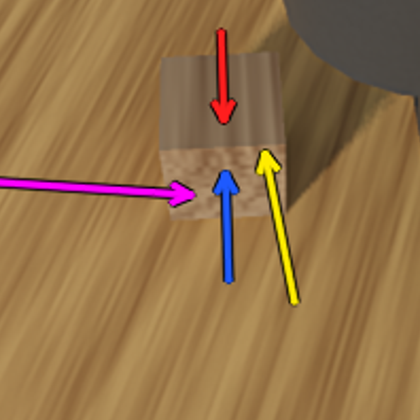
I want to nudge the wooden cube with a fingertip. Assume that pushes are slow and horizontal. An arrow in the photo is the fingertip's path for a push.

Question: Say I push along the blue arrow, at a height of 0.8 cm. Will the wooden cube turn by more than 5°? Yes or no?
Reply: No
